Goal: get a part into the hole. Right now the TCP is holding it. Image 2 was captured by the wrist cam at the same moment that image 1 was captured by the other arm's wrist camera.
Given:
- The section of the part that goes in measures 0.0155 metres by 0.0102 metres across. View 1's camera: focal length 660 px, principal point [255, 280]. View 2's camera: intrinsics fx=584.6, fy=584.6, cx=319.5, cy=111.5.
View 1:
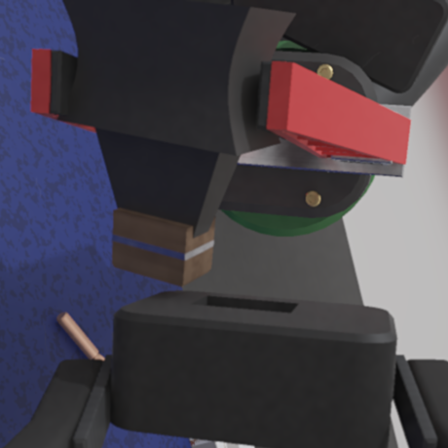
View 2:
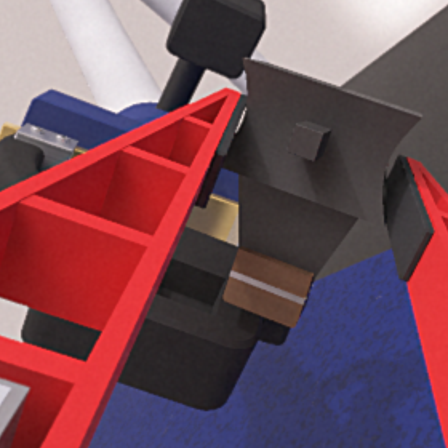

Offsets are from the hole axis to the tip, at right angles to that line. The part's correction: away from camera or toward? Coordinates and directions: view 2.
Away from the camera.

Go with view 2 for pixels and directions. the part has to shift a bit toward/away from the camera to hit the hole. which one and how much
away, 1.7 mm

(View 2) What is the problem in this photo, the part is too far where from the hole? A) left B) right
B

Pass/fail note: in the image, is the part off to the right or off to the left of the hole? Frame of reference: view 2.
Off to the right

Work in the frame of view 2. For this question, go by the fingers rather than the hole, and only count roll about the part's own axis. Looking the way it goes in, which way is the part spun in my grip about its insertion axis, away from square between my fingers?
Clockwise

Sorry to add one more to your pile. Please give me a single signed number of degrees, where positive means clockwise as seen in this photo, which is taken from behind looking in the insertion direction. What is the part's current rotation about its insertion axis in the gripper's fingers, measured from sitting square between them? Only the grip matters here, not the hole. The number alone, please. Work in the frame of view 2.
15

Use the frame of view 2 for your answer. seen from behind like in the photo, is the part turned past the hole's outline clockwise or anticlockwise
clockwise

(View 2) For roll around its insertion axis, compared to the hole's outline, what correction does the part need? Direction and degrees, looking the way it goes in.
Counterclockwise 14°

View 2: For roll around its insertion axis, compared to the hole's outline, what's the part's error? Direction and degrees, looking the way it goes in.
Clockwise 14°

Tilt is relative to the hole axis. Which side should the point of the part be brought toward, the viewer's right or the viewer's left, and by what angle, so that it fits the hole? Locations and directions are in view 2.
The viewer's left, 7°

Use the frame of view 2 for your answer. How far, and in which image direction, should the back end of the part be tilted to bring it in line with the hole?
7° to the right

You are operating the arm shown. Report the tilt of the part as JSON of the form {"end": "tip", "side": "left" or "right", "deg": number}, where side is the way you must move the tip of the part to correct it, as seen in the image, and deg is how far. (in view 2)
{"end": "tip", "side": "left", "deg": 7}

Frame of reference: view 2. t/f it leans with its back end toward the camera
false

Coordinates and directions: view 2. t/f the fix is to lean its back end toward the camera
true
